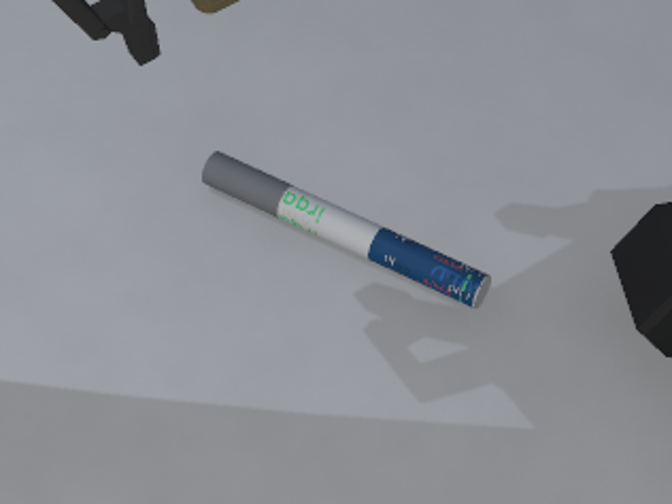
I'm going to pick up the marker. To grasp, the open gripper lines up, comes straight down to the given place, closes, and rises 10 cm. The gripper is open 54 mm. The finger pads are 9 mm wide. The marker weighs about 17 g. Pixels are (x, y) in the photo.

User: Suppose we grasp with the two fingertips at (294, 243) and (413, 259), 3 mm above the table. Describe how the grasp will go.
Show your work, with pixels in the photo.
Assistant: Way in: a finger hits the marker at (414, 251).
Answer: A finger hits the marker on the way in.
